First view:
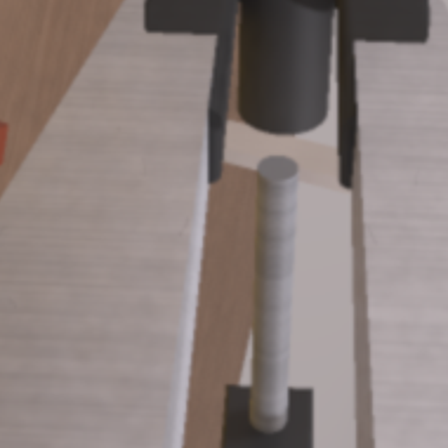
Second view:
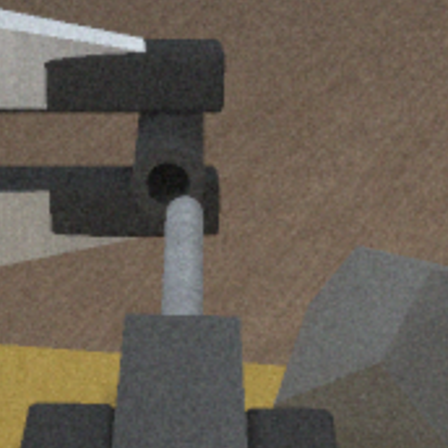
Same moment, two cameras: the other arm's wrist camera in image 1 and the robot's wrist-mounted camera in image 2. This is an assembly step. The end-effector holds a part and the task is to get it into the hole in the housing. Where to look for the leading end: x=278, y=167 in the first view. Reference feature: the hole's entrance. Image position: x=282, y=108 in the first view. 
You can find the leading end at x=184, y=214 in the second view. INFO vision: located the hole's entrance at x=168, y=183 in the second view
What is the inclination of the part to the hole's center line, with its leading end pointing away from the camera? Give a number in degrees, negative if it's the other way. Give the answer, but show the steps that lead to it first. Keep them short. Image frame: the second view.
If it were straight, the part would be seen about 22° from end-on
It's seen about 22° from end-on
Its tail end leans 22 - 22 = 0°
Answer: 0
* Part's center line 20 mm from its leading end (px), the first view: x=272, y=308
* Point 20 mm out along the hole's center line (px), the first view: x=276, y=259
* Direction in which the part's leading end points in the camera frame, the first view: [0.03, -0.87, -0.49]
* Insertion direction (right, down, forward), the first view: [0.03, -0.87, -0.49]
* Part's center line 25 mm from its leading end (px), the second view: x=182, y=306
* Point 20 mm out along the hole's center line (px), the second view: x=164, y=248
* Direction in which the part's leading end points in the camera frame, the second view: [0.01, -0.57, 0.82]
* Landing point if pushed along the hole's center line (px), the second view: x=185, y=186
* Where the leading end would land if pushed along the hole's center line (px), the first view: x=280, y=96
